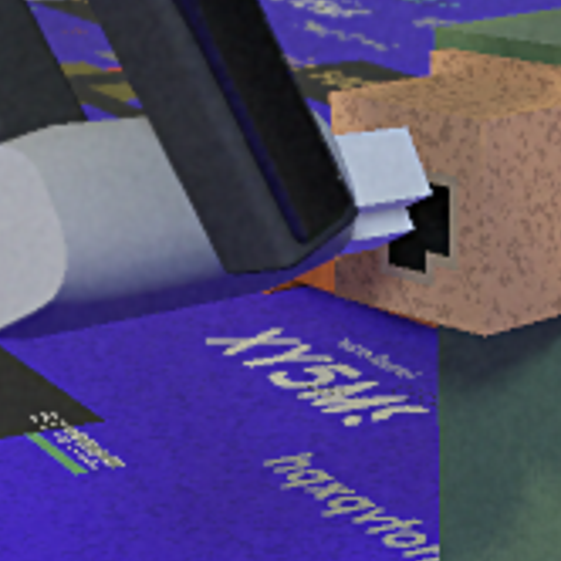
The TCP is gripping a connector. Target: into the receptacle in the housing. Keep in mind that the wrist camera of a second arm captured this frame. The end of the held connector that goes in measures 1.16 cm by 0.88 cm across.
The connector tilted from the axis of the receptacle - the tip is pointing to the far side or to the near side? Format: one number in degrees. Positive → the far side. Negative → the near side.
13
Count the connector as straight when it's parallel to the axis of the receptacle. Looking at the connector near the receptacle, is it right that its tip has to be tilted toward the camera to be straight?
Yes
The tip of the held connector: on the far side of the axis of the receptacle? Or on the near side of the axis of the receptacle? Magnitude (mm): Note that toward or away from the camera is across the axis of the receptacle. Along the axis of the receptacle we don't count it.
5.2 mm to the near side
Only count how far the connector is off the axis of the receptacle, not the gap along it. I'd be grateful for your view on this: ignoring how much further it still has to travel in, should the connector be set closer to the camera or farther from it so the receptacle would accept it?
farther
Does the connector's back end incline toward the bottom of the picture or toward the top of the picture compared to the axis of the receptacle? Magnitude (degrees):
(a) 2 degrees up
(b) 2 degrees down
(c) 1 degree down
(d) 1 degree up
a
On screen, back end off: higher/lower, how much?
Higher, 2°
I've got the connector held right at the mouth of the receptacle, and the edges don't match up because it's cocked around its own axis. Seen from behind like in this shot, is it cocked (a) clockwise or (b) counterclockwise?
b
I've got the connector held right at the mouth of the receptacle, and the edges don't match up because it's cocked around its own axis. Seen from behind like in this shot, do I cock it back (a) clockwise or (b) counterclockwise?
a
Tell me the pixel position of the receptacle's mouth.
(406, 212)
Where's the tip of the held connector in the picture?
(374, 183)
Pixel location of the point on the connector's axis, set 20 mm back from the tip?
(239, 204)
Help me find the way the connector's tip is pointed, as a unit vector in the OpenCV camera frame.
[0.53, -0.19, 0.83]
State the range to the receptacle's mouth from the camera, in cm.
22.8 cm
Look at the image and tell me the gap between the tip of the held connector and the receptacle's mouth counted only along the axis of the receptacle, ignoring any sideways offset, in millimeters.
7.9
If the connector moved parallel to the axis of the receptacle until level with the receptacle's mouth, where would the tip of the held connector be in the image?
(434, 170)
